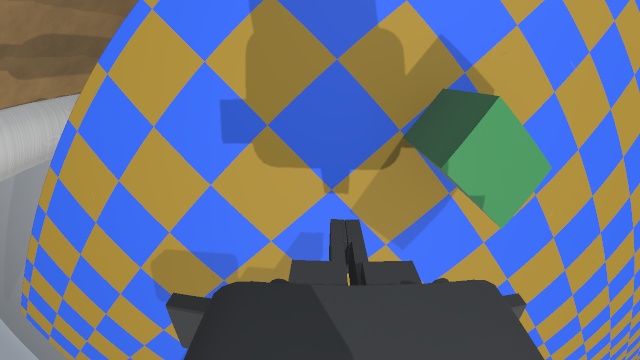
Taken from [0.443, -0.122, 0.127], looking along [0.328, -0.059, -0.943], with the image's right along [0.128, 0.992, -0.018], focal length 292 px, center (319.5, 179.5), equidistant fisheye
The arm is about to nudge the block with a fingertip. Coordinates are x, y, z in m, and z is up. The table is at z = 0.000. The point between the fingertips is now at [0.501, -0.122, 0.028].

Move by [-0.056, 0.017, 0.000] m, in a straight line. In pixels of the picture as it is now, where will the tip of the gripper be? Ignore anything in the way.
[377, 84]

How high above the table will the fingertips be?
0.028 m

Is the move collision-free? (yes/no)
yes

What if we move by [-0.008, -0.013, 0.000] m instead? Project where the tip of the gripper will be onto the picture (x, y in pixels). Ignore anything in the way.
[309, 219]

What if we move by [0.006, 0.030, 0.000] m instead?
[417, 237]

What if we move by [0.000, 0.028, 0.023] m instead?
[429, 259]

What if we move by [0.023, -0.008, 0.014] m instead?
[331, 303]
